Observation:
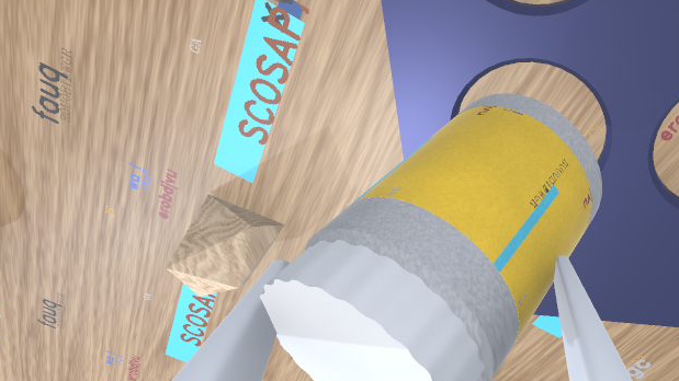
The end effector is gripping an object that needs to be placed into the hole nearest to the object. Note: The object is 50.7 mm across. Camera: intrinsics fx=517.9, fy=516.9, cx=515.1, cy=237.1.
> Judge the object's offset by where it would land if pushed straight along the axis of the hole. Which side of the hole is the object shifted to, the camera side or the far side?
The camera side, 5.4 mm.
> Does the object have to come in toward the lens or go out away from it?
out
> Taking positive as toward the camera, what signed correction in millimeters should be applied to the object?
-5.4 mm
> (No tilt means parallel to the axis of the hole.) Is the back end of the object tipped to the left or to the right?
left
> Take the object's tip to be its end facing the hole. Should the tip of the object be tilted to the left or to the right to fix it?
The tip should be tilted to the left.
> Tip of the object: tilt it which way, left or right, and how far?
20° to the left
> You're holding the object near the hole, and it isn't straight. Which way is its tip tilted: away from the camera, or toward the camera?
toward
